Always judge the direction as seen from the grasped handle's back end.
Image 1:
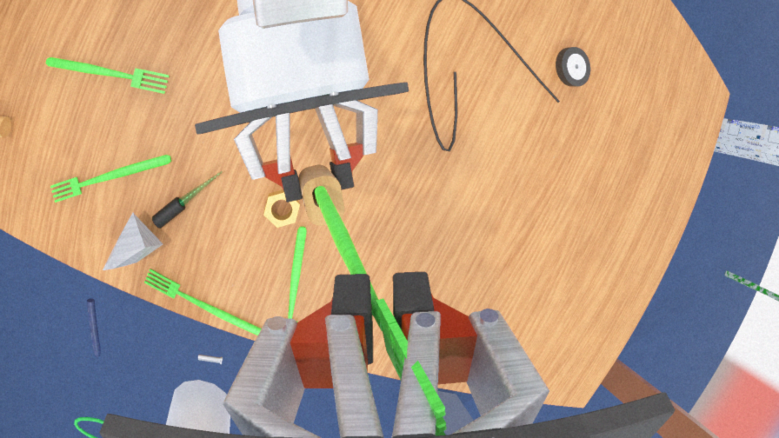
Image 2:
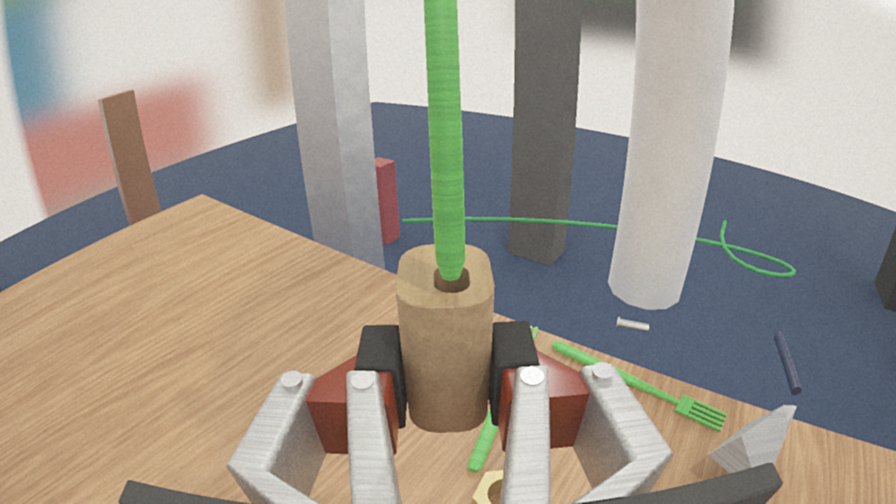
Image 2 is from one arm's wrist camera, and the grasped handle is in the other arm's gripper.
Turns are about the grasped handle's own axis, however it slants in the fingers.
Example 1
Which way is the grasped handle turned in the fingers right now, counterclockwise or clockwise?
Counterclockwise
